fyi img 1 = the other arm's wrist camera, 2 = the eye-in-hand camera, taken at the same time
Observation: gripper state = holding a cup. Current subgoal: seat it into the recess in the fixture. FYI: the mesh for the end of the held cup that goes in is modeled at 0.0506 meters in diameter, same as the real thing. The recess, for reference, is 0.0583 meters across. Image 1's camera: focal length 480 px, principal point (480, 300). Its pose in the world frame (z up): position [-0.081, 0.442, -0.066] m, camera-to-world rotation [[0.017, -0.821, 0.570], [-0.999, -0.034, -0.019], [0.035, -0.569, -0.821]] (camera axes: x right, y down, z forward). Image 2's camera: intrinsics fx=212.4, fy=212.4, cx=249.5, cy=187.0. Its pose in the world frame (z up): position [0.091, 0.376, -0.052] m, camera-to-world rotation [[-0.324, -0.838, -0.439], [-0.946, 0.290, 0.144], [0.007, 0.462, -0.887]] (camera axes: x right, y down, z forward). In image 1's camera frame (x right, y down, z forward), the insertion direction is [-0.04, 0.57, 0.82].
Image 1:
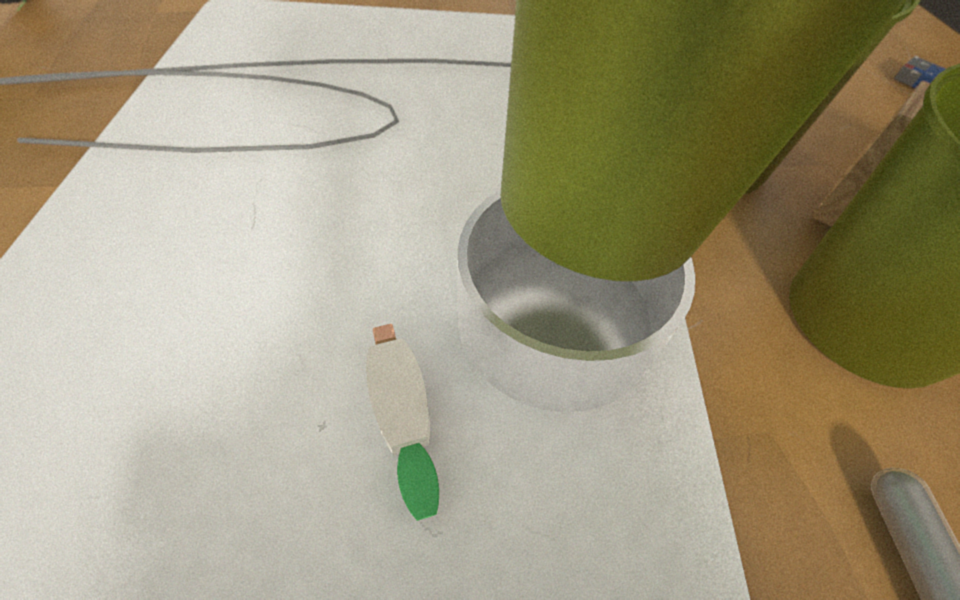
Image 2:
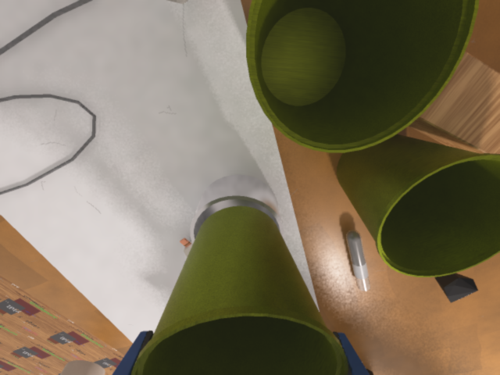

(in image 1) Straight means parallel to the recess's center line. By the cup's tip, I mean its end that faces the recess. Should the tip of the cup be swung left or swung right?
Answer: It should be swung right.
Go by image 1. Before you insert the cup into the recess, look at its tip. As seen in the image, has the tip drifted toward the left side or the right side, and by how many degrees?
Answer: The left side, 3 degrees
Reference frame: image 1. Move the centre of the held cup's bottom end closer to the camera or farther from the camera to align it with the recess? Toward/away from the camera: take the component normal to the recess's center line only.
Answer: closer
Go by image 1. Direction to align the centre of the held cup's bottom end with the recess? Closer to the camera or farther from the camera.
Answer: closer
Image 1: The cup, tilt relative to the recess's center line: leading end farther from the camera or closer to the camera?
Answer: closer
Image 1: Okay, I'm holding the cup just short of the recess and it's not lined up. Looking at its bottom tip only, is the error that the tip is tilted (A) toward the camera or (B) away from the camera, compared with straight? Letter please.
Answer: A
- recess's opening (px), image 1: (575, 255)
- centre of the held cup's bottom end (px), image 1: (599, 204)
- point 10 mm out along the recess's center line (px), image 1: (583, 230)
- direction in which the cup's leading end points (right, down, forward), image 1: [-0.12, 0.61, 0.78]
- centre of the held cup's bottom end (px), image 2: (239, 242)
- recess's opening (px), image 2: (237, 236)
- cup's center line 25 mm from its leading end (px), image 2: (239, 274)
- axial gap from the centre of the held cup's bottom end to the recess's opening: 13.6 mm
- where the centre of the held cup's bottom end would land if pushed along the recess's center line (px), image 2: (239, 228)
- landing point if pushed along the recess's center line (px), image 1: (587, 241)
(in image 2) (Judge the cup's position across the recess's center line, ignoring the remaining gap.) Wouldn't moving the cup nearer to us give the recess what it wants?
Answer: No
